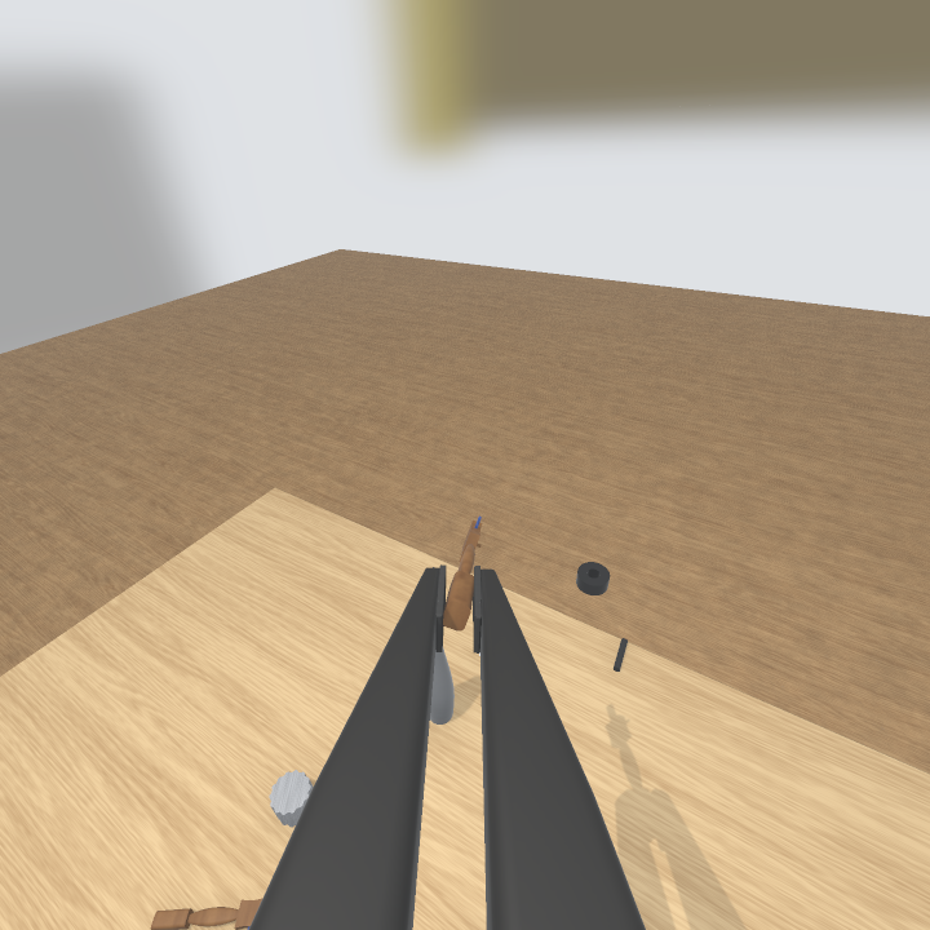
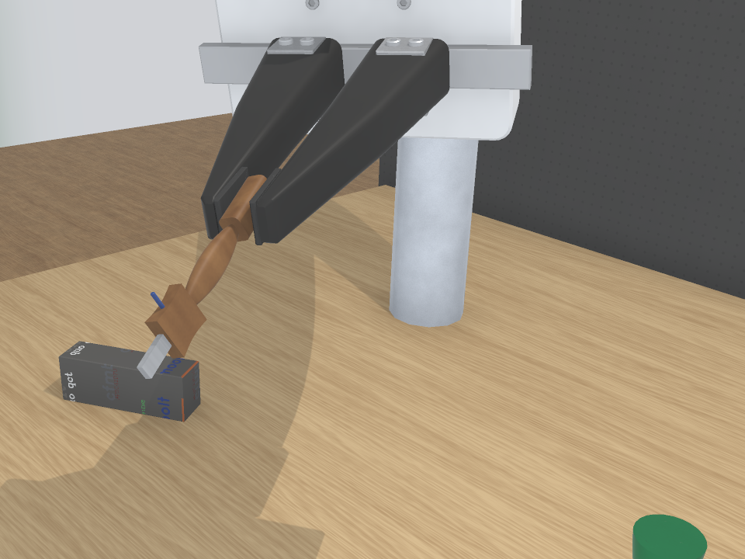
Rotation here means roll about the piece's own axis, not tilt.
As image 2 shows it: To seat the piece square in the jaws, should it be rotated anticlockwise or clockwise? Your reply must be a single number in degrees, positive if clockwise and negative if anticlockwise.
18
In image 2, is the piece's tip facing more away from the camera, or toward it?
toward
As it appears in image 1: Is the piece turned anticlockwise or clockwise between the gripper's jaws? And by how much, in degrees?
18 degrees clockwise
